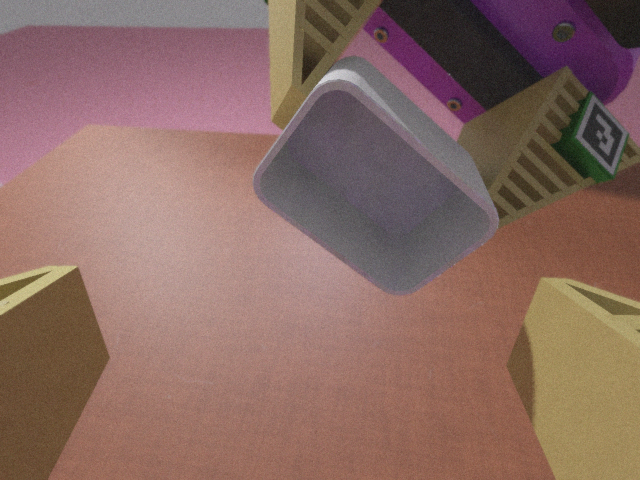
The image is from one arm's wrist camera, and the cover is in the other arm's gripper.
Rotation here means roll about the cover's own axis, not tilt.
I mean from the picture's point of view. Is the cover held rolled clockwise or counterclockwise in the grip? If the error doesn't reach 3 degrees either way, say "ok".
ok
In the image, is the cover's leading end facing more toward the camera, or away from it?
Toward
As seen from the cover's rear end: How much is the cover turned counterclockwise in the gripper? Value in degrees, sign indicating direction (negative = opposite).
0
